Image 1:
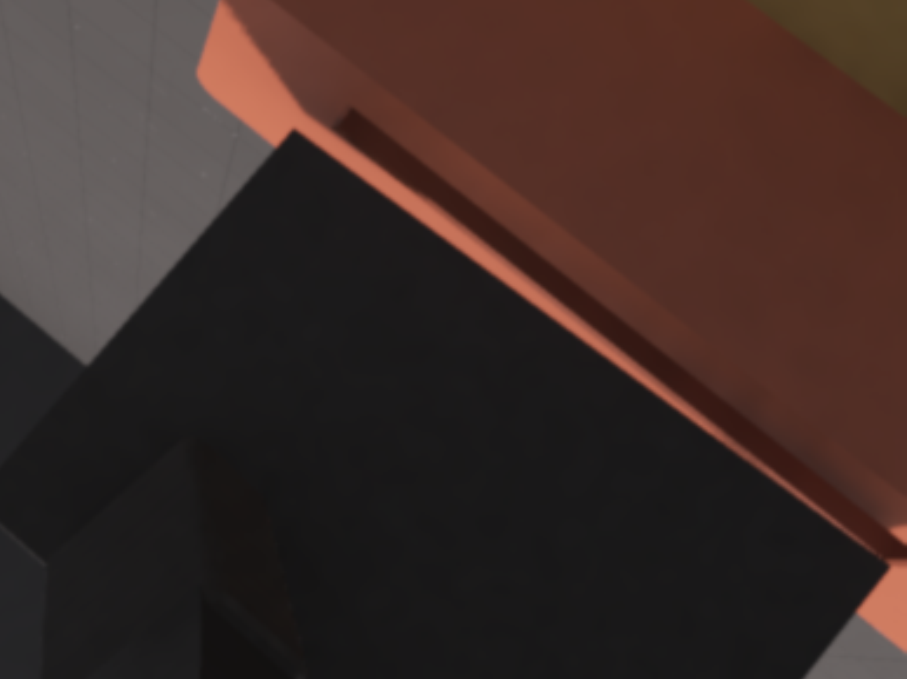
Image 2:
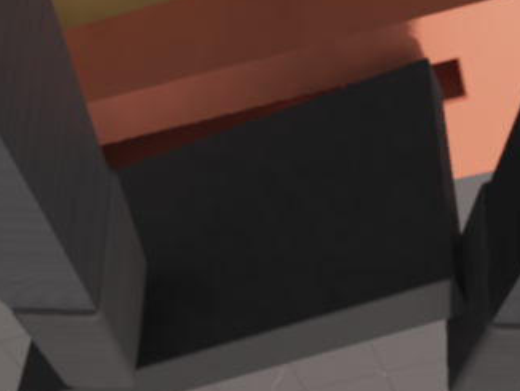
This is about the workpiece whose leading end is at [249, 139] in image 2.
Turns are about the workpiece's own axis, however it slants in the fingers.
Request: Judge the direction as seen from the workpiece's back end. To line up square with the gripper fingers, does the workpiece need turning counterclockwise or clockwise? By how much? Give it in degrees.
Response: clockwise, 26 deg
